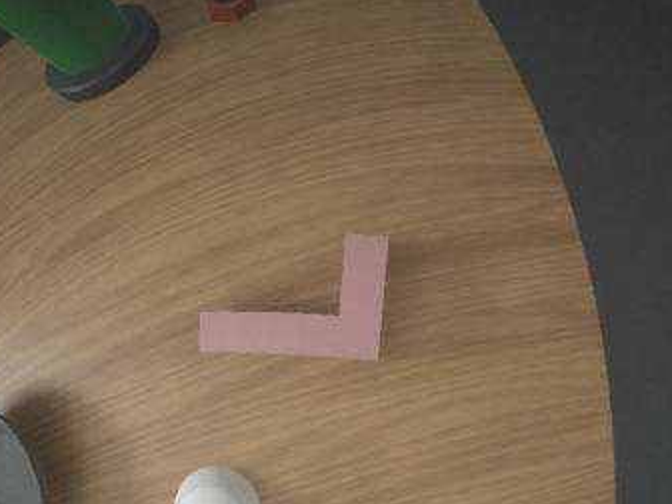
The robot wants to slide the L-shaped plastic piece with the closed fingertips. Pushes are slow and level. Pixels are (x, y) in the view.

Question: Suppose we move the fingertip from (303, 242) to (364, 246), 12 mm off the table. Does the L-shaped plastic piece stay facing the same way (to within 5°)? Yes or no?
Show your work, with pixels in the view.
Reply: In the view, it goes mostly right.
The center of mass is at (313, 316).
The push's line passes above the center of mass.
Pushing right, above the center of mass, turns it clockwise.
Answer: No
